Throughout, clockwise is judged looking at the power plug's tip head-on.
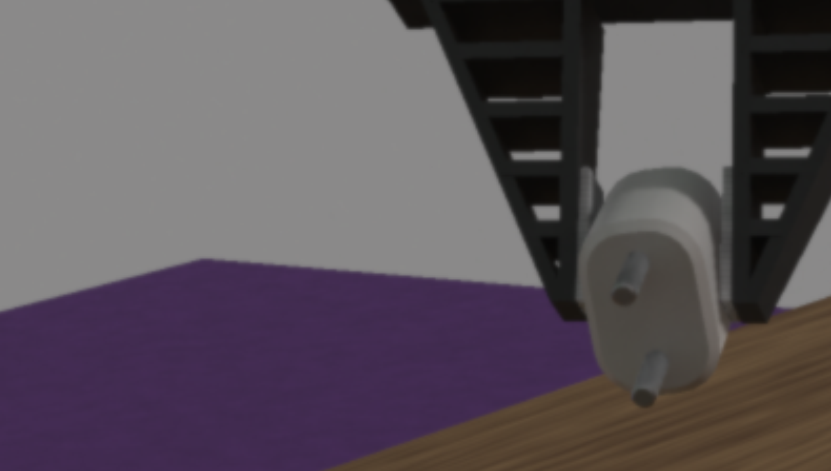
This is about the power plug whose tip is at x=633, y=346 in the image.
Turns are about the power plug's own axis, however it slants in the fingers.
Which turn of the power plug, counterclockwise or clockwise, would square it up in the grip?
clockwise

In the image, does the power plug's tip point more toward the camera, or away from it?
toward
